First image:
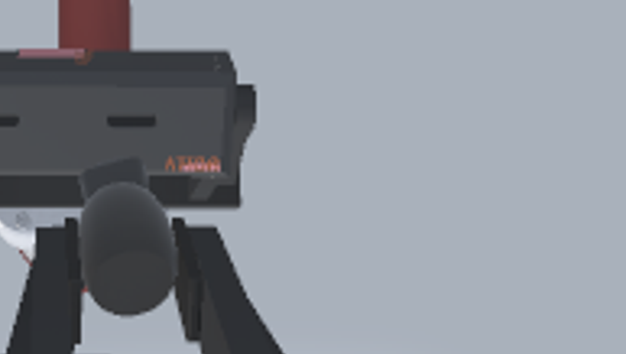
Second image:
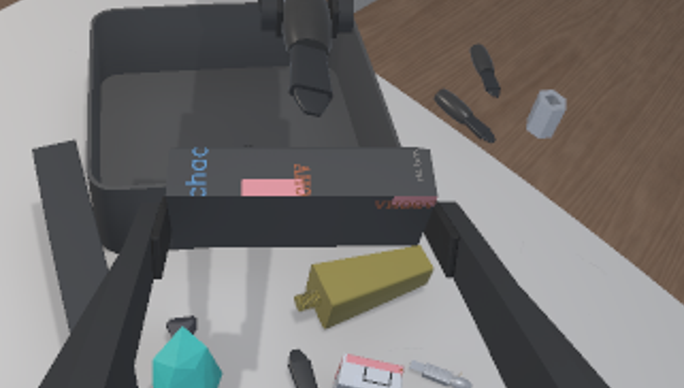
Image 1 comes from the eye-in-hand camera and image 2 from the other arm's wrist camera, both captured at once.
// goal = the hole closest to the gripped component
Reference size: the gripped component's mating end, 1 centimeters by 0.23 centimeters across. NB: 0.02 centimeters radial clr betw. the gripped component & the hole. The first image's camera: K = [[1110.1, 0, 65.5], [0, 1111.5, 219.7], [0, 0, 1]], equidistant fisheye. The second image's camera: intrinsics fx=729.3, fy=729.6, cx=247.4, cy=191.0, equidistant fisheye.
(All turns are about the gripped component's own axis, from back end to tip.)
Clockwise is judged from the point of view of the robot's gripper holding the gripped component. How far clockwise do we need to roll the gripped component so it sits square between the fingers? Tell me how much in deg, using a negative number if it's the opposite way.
15.9
